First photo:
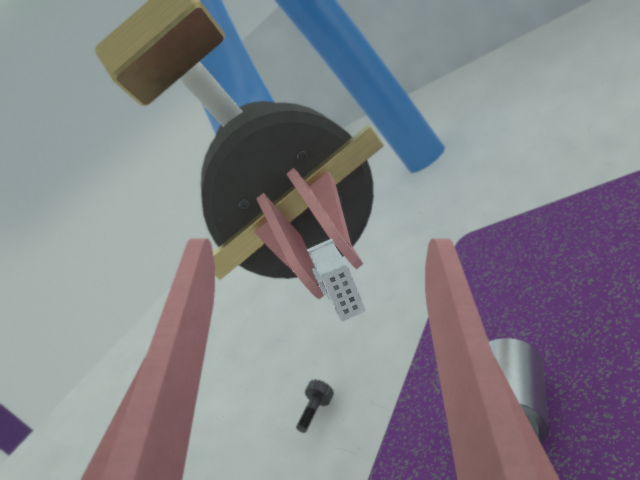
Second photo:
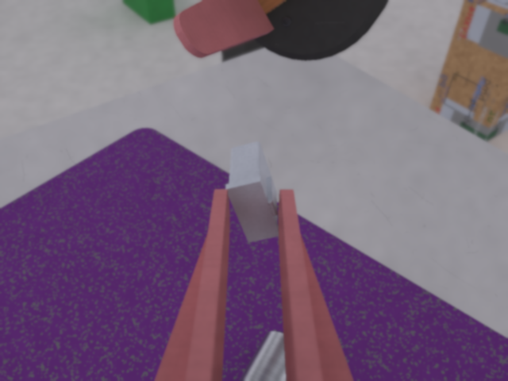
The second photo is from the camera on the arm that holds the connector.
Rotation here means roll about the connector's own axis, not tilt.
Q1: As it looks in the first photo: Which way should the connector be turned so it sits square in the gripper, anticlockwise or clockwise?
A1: Anticlockwise

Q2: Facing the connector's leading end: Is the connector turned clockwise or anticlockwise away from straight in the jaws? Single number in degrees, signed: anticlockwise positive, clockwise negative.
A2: -17
